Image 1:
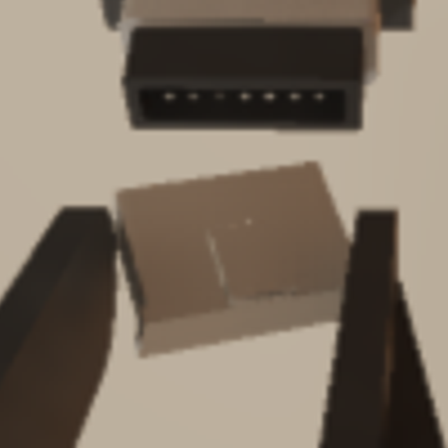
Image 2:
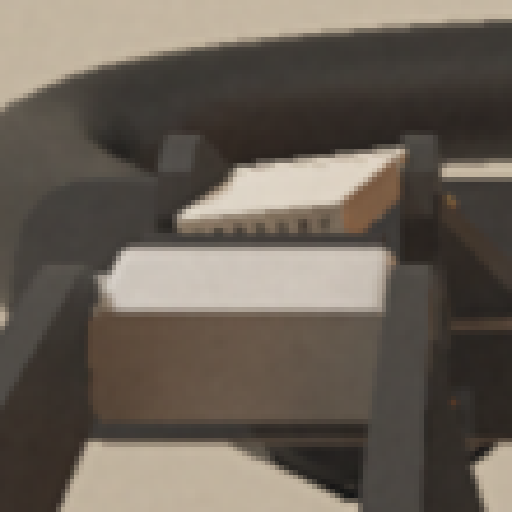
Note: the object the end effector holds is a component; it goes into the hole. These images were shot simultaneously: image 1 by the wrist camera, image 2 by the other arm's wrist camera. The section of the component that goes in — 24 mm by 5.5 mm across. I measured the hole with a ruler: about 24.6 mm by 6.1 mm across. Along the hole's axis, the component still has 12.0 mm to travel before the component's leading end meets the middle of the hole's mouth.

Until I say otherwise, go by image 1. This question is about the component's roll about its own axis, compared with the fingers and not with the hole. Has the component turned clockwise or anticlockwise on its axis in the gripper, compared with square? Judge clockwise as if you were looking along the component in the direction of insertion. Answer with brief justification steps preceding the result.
Across its leading end, its midline runs from (110, 204) to (314, 174)
Square in the fingers, that would run from (111, 220) to (316, 158)
So it's rolled about 14° clockwise
Answer: Clockwise
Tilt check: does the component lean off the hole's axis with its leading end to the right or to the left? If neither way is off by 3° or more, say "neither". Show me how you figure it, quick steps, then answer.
Leading end at (215, 189)
10 mm back along its center line: (239, 259)
If it were straight, that would be at (205, 264)
The difference has a component of 33.0 px to the right
At about 9.2 px/mm, that's 33.0 / 9.2 = 3.6 mm
Its back end leans asin(3.6 / 10) = 21° that way, so its leading end points to the left
Answer: Left
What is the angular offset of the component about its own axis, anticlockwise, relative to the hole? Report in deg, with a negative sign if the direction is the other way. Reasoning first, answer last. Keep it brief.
Across its leading end, its midline runs from (110, 204) to (314, 174)
Matched to the hole, that would run from (111, 220) to (316, 158)
So it's rolled about 14° clockwise
Answer: -14
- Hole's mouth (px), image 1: (243, 105)
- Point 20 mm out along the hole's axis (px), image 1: (225, 247)
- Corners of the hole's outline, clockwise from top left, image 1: (136, 88), (345, 89), (347, 122), (142, 121)
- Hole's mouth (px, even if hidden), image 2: (266, 271)
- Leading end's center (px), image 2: (261, 230)
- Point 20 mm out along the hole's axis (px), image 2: (284, 207)
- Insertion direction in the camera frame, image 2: [0.00, 0.21, -0.98]
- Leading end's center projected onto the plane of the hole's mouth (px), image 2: (249, 269)
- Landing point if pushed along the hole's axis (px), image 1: (226, 106)
